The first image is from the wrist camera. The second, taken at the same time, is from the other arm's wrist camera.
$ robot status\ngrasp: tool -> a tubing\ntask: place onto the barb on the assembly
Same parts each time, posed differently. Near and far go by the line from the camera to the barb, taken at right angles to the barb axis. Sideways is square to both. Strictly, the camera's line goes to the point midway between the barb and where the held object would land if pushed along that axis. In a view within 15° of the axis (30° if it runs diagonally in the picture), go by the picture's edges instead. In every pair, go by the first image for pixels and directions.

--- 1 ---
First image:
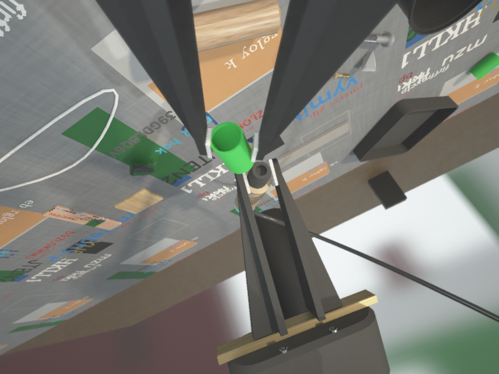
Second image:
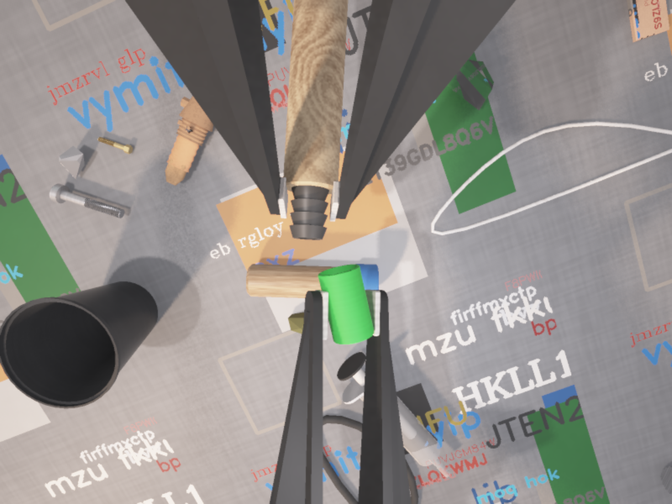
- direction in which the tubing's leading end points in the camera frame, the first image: [0.21, 0.30, 0.93]

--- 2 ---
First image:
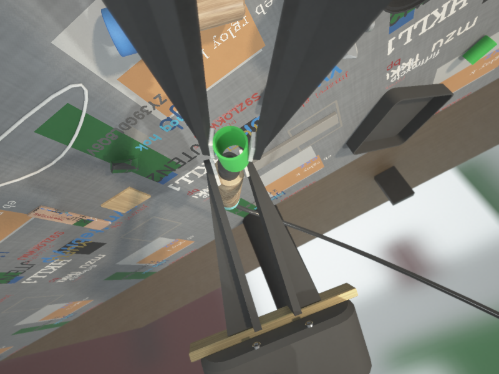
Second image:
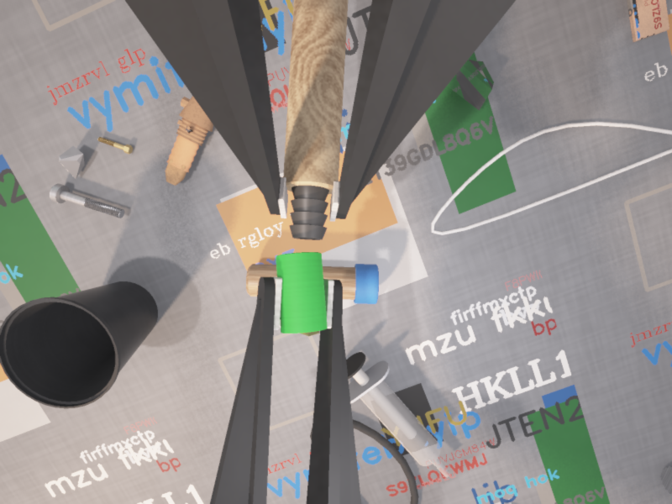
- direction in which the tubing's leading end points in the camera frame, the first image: [0.03, 0.15, 0.99]

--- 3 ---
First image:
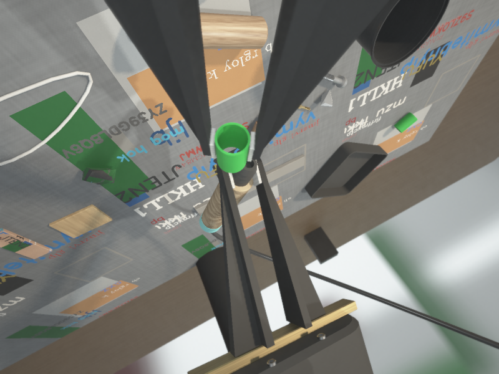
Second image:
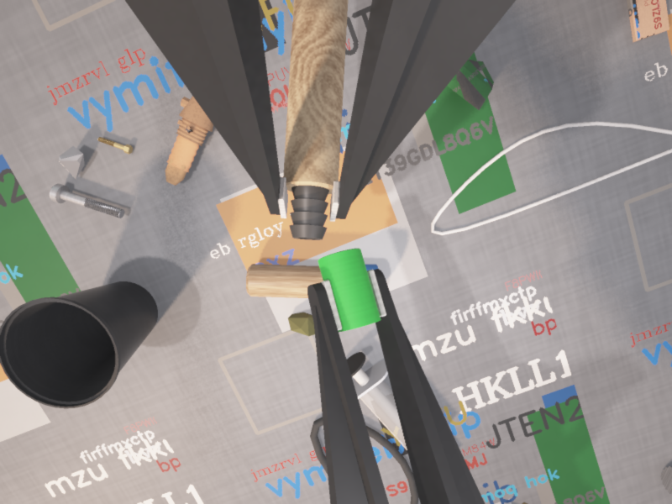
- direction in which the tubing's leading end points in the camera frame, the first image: [-0.08, 0.25, 0.97]
